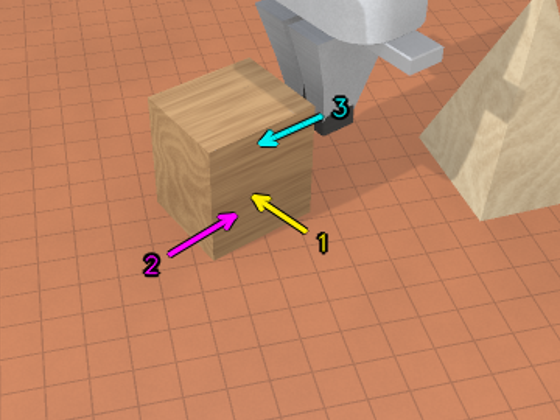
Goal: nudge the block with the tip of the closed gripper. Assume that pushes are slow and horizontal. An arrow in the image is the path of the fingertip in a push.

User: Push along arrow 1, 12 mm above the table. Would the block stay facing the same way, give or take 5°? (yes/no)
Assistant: yes

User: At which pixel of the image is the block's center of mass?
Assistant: (232, 156)

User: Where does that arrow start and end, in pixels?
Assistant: From (305, 230) to (254, 197)
